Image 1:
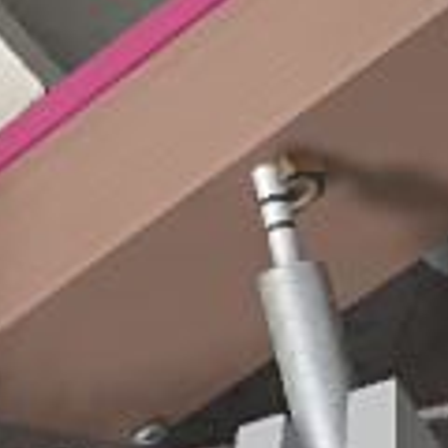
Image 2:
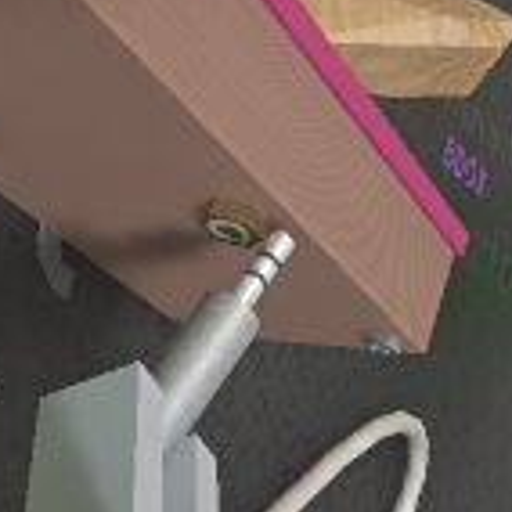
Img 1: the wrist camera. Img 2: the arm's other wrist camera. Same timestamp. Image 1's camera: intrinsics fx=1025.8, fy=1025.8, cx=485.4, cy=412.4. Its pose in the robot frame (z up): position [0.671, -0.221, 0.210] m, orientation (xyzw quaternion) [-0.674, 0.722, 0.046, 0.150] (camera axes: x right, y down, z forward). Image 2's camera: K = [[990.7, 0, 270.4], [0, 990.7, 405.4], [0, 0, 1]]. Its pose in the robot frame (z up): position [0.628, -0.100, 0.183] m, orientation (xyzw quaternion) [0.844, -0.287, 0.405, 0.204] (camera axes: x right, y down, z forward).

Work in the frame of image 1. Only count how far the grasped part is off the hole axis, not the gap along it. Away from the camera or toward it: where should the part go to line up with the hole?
Away from it

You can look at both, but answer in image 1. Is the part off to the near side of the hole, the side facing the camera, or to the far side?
near

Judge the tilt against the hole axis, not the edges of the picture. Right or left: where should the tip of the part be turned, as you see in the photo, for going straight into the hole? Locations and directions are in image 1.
left

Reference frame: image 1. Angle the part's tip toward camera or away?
away

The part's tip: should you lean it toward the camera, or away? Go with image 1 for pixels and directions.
away
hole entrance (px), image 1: (294, 194)
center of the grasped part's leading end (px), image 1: (265, 167)
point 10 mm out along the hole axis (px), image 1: (327, 253)
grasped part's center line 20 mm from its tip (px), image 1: (304, 320)
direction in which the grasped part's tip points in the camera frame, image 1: [-0.26, -0.96, 0.11]
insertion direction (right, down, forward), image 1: [-0.48, -0.84, 0.26]
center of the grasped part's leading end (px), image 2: (284, 237)
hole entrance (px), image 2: (229, 231)
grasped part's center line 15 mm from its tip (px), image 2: (228, 317)
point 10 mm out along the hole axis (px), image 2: (207, 293)
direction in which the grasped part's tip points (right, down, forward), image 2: [0.51, -0.77, 0.38]
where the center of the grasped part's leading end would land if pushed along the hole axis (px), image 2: (286, 234)
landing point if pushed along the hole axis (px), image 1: (263, 164)
